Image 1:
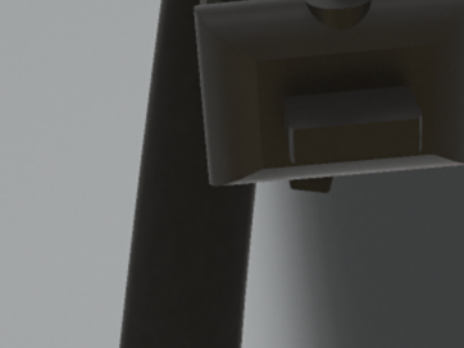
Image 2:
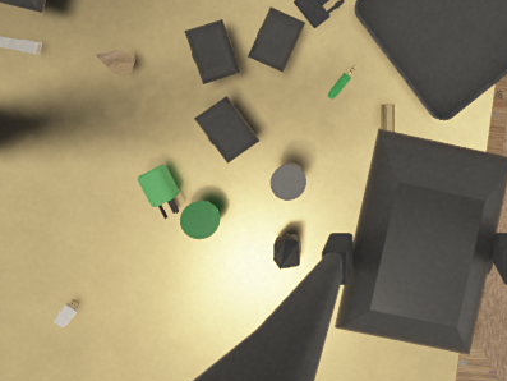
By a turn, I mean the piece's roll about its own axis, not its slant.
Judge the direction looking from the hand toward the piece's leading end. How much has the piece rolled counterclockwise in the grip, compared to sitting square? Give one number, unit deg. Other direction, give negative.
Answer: -12.5
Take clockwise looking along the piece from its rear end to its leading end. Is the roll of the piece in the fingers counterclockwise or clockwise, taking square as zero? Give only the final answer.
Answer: clockwise
